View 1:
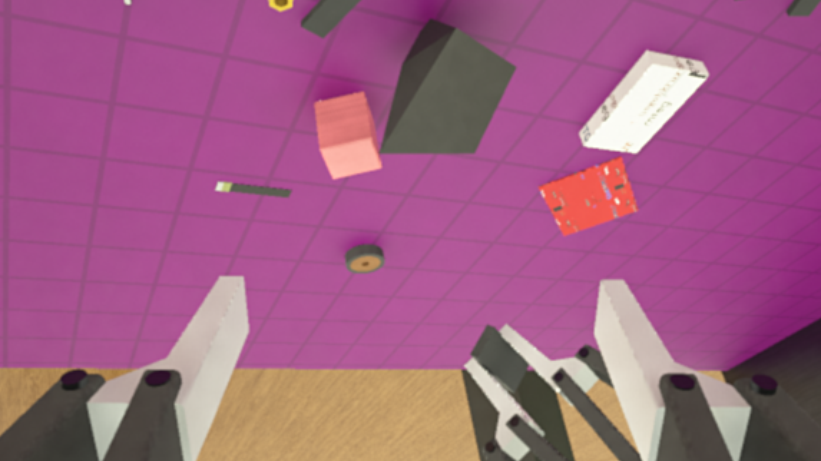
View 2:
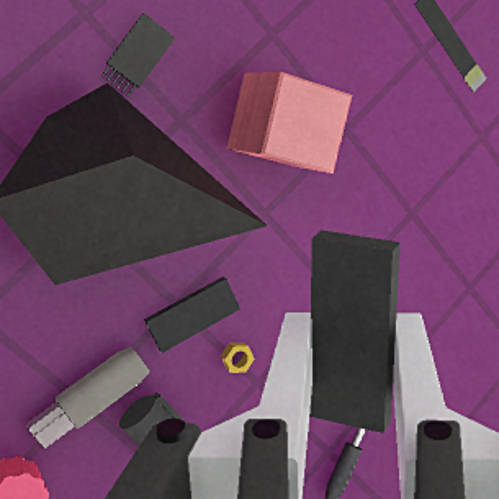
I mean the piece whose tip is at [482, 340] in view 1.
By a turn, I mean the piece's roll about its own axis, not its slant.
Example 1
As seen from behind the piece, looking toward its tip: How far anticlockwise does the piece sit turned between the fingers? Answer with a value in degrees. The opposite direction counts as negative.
-19
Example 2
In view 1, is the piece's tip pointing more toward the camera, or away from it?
Toward
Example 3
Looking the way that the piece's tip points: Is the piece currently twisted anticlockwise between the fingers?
No
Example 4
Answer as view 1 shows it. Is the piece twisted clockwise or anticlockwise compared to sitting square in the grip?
Anticlockwise
